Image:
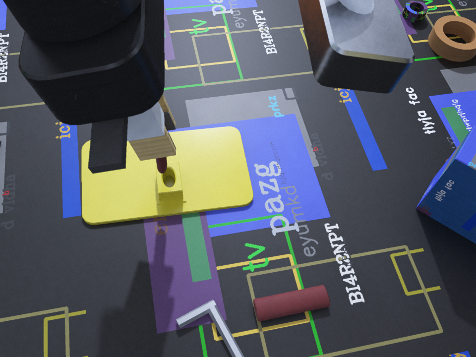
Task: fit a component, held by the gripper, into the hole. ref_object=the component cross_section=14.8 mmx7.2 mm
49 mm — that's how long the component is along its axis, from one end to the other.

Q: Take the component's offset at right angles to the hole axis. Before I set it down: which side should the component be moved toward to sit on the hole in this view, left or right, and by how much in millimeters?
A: Right, 3.6 millimeters
